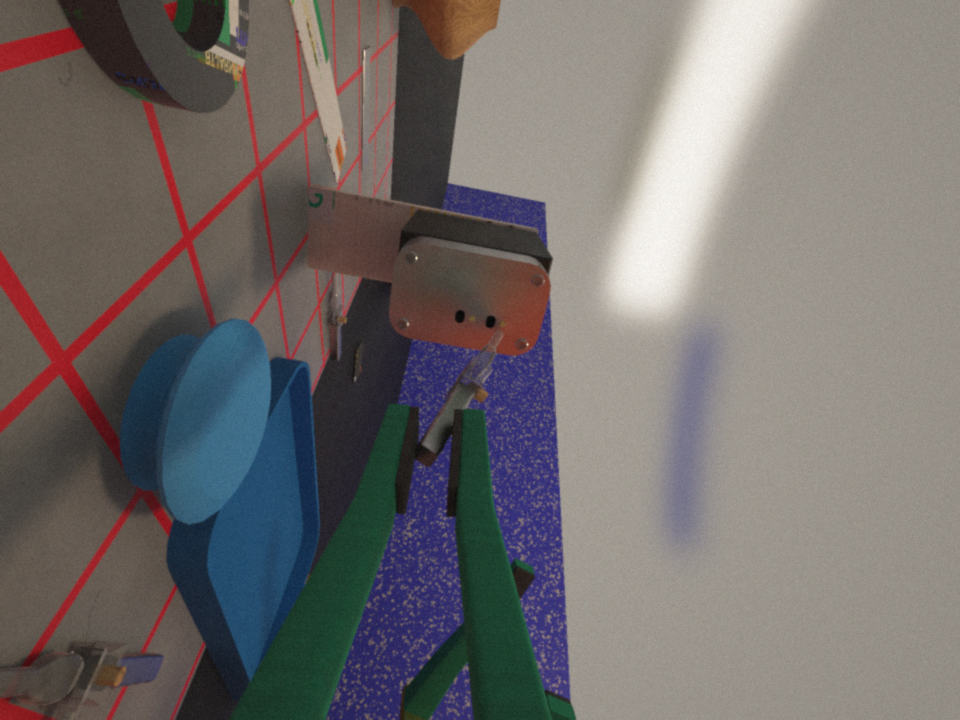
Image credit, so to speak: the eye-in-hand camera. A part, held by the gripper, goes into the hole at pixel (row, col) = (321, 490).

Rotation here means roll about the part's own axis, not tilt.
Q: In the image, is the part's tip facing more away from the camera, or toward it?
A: away
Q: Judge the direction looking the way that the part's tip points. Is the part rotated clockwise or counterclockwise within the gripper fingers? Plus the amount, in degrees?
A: clockwise, 24.8°
